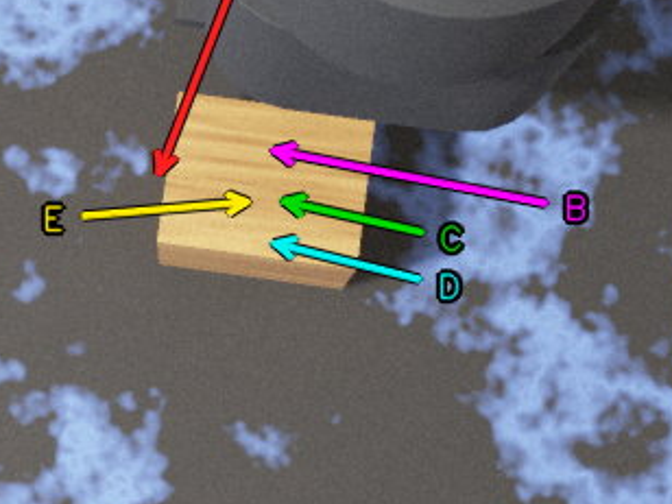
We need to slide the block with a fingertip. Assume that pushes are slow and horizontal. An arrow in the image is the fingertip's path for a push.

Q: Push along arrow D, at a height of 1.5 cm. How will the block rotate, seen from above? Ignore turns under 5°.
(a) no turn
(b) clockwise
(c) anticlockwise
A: b
